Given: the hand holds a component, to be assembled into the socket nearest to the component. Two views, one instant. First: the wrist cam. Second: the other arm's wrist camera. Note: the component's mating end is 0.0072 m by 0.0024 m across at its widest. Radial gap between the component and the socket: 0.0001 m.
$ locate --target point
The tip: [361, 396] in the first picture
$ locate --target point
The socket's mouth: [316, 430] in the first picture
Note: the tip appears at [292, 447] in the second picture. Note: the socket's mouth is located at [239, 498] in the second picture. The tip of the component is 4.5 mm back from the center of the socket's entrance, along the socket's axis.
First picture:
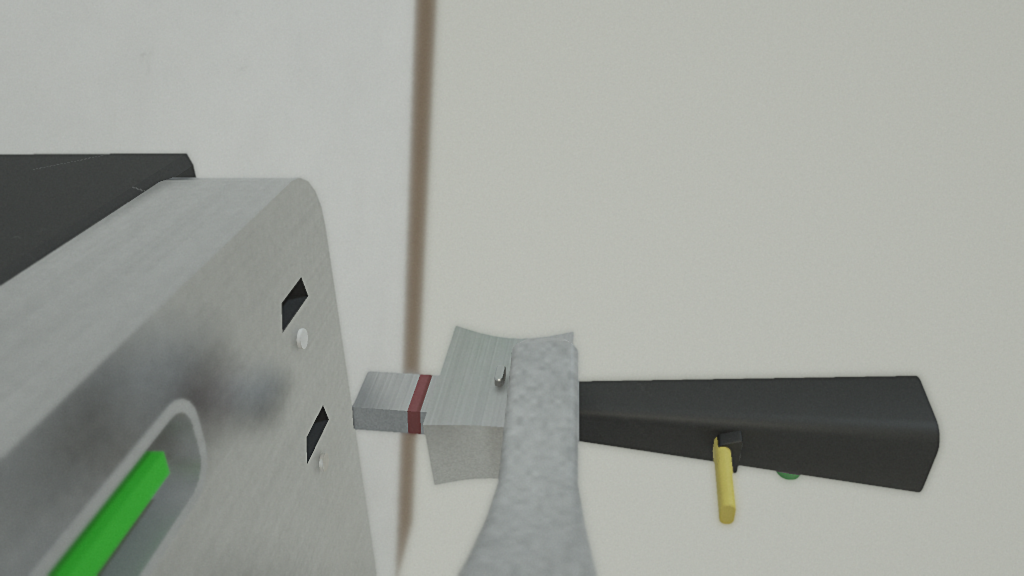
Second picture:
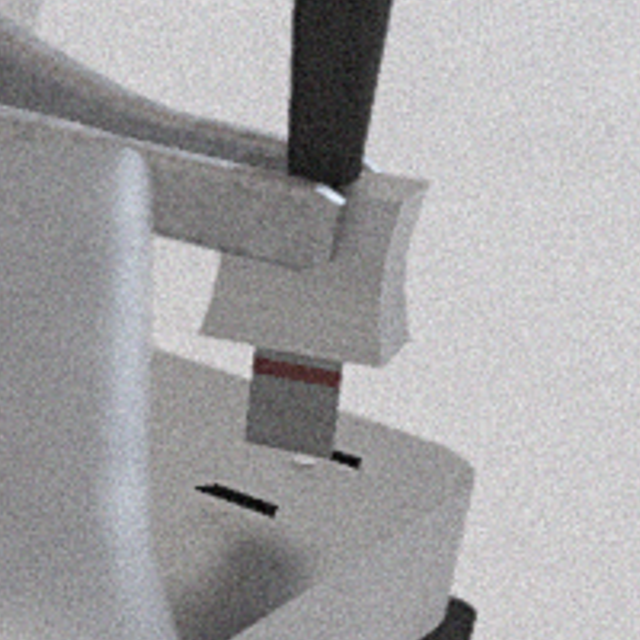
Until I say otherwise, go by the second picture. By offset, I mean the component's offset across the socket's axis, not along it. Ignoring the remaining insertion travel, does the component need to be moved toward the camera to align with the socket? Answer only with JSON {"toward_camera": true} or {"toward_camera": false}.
{"toward_camera": true}

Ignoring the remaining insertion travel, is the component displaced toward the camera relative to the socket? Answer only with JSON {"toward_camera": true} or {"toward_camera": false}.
{"toward_camera": false}

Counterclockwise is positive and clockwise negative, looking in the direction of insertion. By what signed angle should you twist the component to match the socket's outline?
-10°

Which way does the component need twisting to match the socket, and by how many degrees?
Clockwise, 10°

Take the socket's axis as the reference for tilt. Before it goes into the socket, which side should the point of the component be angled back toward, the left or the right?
It should be angled back toward the left.

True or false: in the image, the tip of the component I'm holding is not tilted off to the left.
True

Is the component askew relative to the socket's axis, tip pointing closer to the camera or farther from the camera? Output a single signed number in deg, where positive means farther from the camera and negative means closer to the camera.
-2

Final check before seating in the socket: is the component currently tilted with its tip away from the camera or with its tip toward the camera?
It is tilted with its tip 2° toward the camera.
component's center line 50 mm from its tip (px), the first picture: [862, 429]
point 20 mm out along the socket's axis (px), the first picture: [506, 435]
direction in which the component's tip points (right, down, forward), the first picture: [-0.99, -0.04, 0.15]
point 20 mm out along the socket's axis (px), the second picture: [283, 260]
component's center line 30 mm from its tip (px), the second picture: [335, 72]
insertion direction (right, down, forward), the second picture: [-0.12, 0.92, 0.37]
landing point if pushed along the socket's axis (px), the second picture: [282, 499]
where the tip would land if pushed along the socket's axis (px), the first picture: [319, 395]
